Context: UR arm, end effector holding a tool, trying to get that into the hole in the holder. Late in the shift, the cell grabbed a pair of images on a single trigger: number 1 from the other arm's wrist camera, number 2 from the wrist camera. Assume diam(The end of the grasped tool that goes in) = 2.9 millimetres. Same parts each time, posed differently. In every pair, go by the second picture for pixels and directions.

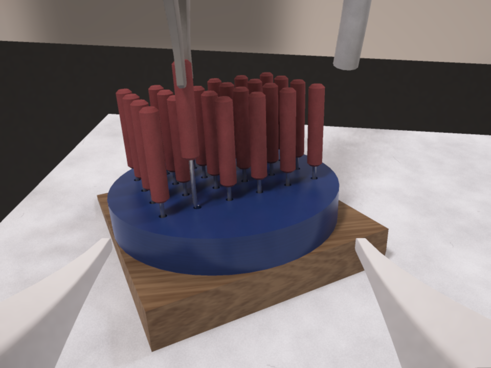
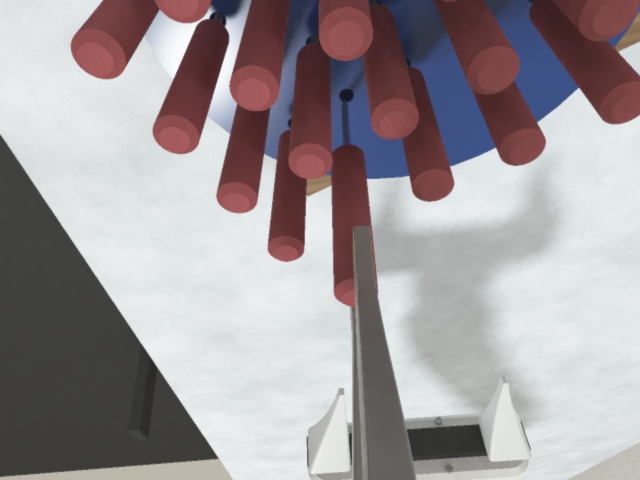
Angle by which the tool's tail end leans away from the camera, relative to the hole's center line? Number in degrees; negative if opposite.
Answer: 0

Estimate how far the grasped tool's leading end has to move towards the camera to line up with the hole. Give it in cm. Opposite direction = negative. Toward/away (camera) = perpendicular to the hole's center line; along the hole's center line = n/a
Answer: 0.2

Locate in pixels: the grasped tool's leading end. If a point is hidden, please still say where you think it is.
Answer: (344,100)

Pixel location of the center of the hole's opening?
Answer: (346,95)

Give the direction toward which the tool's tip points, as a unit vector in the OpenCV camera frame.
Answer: [0.00, -0.72, 0.70]

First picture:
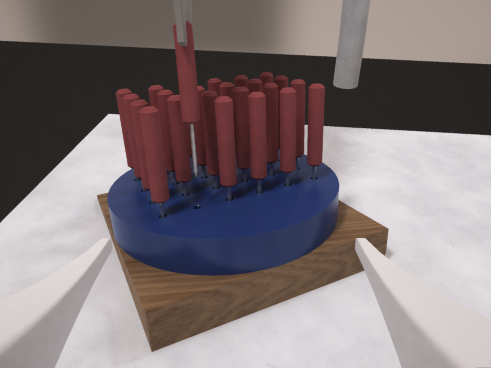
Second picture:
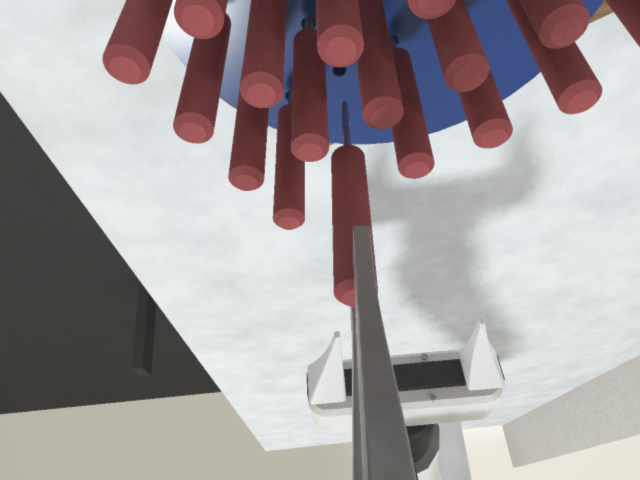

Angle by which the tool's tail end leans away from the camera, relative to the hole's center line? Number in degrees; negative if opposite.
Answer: -7

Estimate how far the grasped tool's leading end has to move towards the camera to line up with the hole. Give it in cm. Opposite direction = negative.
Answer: -0.1

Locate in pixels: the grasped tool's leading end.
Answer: (344,100)

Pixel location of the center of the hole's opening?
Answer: (339,70)

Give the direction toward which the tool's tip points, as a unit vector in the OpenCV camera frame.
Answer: [0.00, -0.72, 0.70]

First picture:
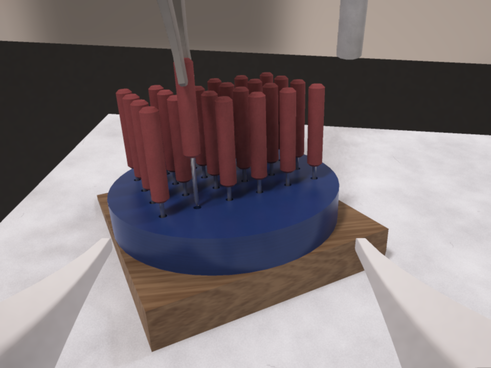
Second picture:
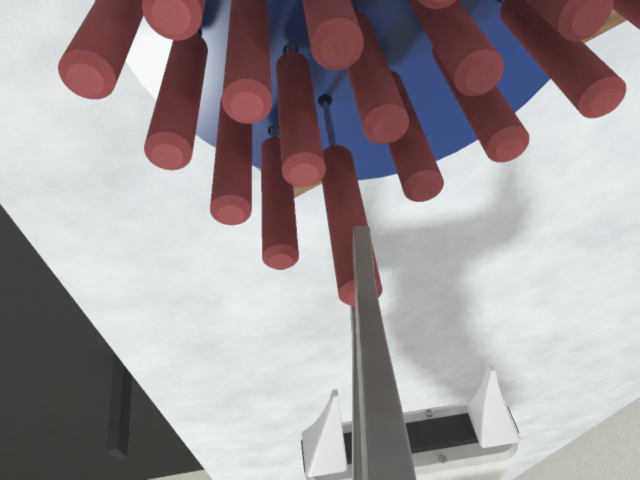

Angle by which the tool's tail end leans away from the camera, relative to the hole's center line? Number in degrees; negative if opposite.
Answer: 0

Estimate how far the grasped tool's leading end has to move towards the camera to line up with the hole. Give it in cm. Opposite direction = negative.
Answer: 0.0

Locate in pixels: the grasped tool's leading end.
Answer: (324,101)

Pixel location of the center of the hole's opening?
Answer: (325,100)

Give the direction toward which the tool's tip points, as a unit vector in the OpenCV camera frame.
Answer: [-0.09, -0.71, 0.70]

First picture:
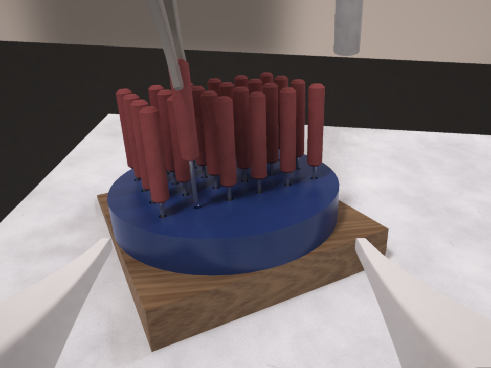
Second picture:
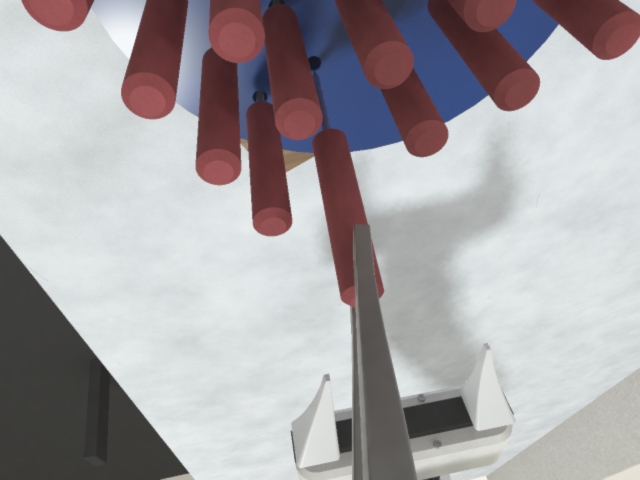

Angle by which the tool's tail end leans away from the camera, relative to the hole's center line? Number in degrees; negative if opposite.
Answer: 8

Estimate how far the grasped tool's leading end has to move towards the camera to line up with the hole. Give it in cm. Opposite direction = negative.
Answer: 0.2

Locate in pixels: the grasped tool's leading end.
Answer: (314,71)

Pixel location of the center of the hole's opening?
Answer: (313,63)

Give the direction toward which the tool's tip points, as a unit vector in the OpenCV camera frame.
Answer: [-0.14, -0.80, 0.58]
